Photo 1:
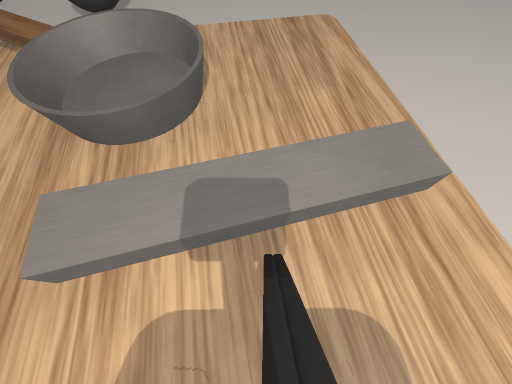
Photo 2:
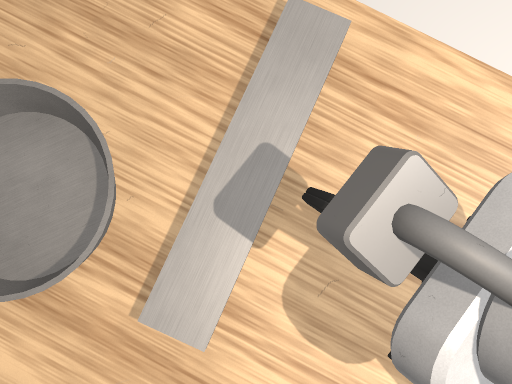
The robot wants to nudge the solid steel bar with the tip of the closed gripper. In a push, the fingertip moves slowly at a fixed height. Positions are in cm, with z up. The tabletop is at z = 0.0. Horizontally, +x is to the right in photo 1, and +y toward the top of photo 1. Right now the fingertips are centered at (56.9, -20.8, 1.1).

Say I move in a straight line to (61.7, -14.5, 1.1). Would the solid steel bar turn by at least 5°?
Yes.

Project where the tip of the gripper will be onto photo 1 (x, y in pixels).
(342, 162)

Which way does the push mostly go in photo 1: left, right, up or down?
up

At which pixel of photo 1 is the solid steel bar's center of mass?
(254, 191)

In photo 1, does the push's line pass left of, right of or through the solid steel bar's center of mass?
Right of it
